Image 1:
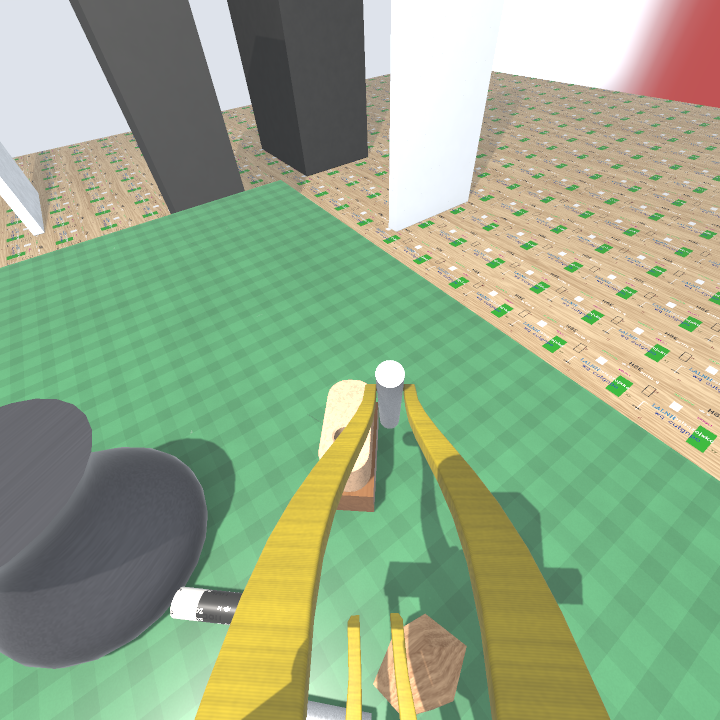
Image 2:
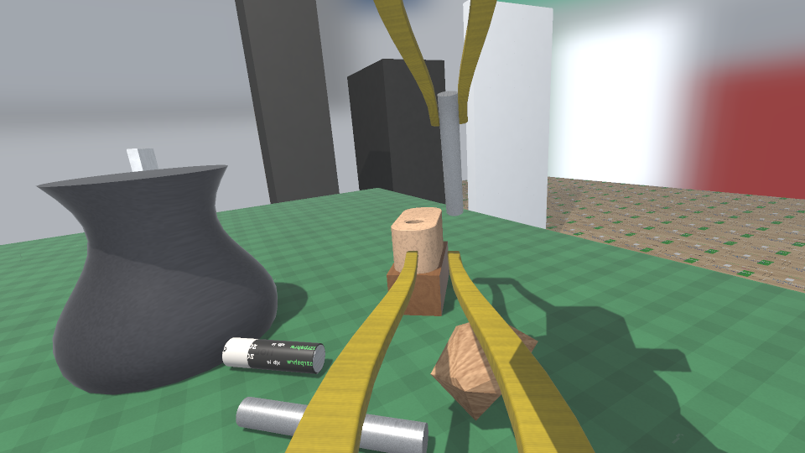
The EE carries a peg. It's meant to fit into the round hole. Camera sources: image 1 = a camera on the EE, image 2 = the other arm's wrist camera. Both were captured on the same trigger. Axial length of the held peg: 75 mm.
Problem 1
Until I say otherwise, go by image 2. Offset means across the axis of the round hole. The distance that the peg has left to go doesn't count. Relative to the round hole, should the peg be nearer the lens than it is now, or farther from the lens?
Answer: Nearer
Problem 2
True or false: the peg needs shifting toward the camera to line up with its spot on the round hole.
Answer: True
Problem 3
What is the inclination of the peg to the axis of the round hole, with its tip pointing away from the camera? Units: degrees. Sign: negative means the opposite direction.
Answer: 18
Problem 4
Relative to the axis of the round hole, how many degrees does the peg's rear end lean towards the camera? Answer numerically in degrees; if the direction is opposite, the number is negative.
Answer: 18
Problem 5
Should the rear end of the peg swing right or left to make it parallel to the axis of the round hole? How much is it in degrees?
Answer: Right, 2 degrees
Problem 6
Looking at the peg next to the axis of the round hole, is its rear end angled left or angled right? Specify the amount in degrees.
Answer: Left, 2 degrees
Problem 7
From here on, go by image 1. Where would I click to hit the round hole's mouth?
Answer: (344,435)
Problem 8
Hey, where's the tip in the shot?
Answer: (389,419)
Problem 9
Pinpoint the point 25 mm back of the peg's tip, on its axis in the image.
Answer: (389,408)
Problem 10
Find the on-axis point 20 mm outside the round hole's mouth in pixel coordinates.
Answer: (341,416)
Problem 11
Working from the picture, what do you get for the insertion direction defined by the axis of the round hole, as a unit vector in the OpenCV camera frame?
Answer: [0.05, 0.66, 0.75]
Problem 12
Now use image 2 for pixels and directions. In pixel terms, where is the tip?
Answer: (454,211)
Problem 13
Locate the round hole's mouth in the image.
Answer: (414,220)
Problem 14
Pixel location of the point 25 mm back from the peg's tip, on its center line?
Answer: (452,177)
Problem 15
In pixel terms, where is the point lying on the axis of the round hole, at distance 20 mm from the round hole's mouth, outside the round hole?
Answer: (412,190)
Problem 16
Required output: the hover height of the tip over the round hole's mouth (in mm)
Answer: 3.1 mm
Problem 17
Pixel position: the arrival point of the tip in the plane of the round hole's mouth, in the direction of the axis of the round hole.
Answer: (455,216)
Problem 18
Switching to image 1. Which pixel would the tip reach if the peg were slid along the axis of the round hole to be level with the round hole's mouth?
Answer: (389,421)
